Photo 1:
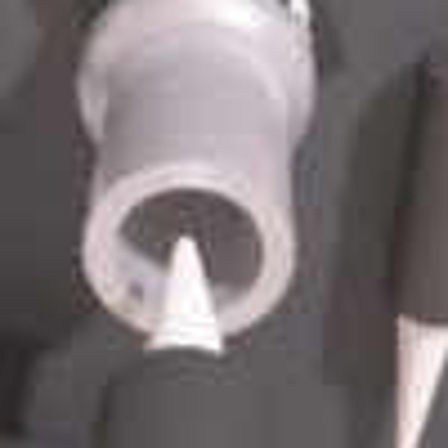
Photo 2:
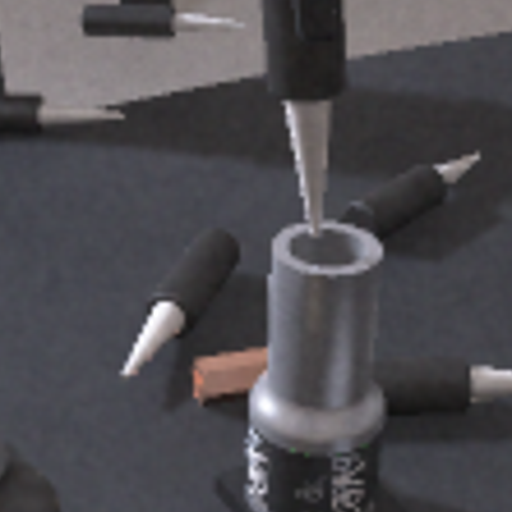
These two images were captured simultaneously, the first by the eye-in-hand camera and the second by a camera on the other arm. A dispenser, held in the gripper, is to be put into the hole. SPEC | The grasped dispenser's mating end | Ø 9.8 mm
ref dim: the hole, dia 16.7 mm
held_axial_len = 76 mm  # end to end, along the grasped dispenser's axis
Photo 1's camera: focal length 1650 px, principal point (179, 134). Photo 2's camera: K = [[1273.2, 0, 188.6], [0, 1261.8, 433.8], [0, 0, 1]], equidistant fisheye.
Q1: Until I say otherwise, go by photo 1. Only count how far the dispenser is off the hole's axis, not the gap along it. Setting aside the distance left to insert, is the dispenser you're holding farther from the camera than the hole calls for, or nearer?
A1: Nearer
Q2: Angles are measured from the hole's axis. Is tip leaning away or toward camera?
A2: away
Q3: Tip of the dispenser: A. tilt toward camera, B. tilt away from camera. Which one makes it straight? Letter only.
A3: A
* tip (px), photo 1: (184, 247)
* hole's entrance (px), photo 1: (188, 252)
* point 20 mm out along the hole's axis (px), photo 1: (183, 359)
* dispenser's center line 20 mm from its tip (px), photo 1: (183, 342)
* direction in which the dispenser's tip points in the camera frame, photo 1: [0.01, -0.39, 0.92]
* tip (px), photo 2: (315, 235)
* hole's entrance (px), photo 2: (327, 247)
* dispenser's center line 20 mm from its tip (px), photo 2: (311, 148)
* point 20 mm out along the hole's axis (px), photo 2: (331, 162)
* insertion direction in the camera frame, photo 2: [0.01, 0.79, 0.61]
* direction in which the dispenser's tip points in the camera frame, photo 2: [0.09, 0.79, 0.60]
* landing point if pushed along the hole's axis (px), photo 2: (314, 249)
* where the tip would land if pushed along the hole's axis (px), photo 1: (185, 231)
